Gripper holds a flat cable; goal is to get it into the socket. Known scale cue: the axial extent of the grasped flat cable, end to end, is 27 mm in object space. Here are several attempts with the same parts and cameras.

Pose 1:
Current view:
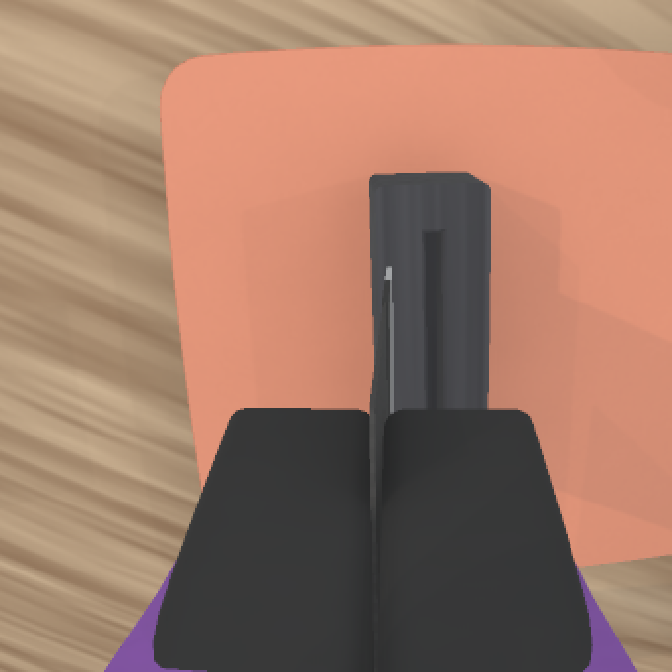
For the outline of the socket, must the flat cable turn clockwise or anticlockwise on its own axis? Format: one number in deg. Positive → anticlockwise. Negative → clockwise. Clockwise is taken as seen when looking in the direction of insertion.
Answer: 1
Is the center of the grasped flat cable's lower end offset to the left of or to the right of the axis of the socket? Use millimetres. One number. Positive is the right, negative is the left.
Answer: -5
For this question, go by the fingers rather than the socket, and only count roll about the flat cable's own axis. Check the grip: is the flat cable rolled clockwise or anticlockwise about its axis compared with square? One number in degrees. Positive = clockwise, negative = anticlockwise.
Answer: 0

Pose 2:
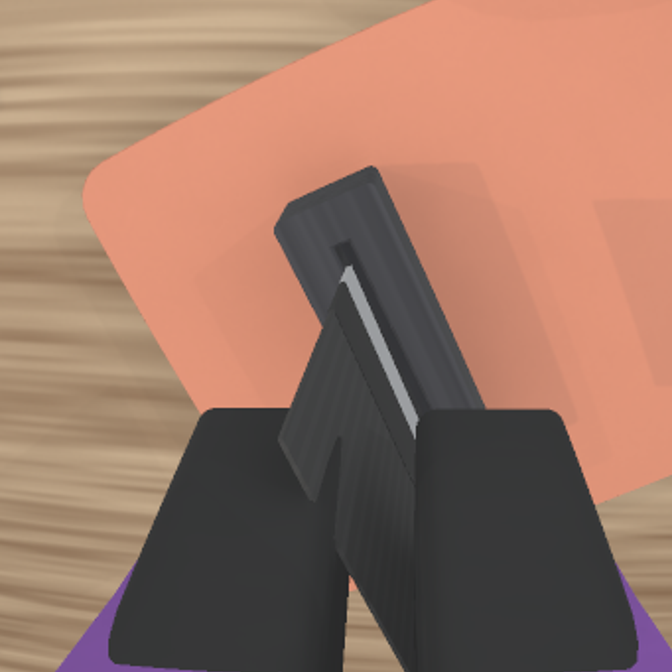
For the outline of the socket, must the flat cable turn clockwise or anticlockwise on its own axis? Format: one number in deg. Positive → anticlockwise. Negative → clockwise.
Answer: 2
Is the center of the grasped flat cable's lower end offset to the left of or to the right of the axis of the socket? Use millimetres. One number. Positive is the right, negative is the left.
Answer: 1
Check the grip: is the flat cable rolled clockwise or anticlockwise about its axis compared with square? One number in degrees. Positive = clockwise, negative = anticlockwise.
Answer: -22

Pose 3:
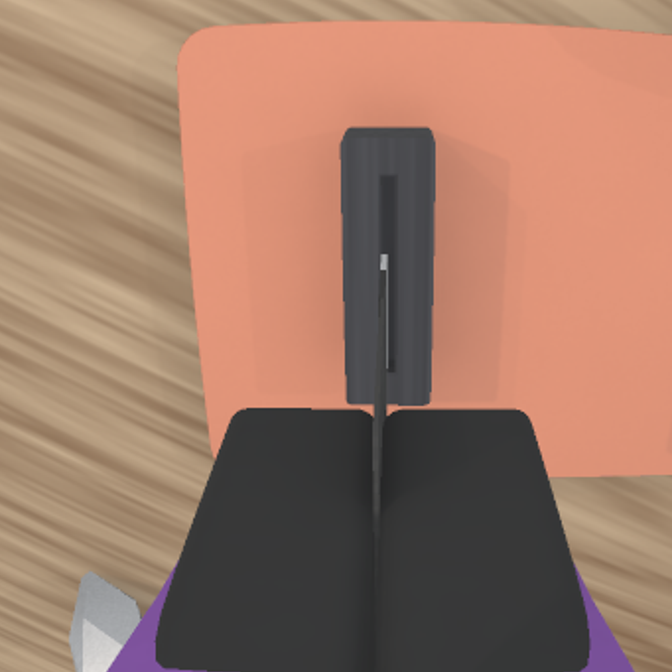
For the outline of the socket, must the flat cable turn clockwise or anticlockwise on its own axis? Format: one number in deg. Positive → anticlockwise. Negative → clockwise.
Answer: 0
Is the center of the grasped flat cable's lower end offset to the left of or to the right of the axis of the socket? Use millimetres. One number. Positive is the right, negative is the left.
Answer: 0
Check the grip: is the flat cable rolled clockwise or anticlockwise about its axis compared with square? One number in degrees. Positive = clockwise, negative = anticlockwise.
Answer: 0

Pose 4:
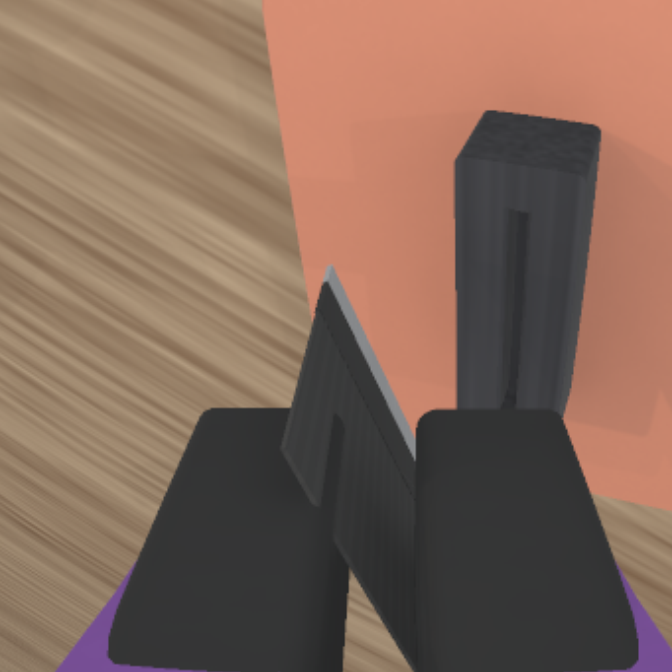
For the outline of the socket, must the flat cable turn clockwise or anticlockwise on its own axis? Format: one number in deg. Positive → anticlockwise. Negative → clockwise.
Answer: -23
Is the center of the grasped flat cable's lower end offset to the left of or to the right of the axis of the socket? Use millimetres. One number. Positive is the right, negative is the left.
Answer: -8
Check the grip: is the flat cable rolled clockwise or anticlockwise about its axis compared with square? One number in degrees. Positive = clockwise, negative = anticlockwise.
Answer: -23

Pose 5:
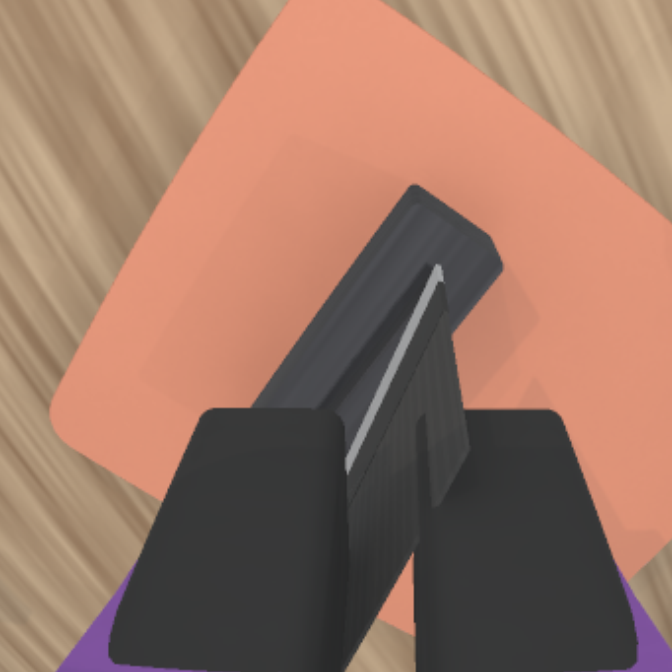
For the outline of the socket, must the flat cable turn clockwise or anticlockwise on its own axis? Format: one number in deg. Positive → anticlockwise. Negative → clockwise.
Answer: -13
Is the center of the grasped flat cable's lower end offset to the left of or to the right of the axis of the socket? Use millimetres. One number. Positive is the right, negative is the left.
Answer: 2
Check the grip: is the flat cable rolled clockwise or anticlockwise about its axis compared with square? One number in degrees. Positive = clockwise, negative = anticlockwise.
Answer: 23

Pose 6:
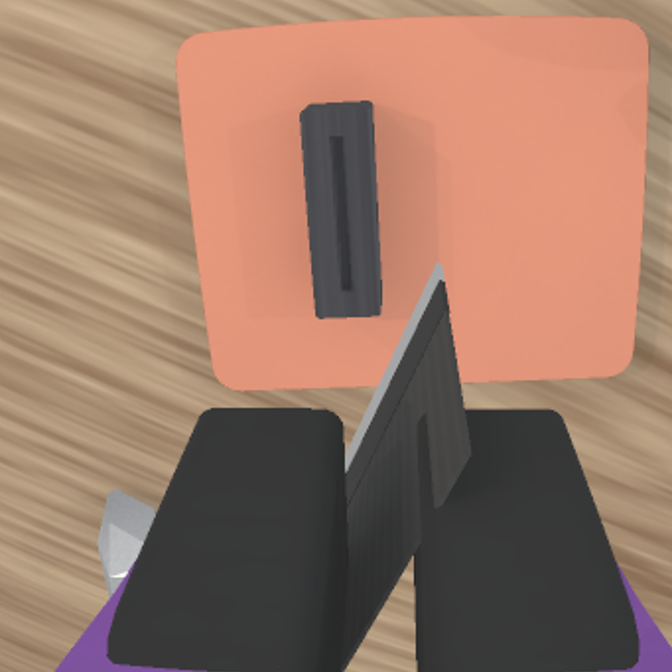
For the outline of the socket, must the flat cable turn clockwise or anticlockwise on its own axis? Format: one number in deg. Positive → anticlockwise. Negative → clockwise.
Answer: 26
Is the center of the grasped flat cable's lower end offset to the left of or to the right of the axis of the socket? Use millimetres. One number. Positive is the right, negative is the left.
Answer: 7
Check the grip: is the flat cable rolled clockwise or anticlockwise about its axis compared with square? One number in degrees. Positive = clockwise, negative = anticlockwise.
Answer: 23
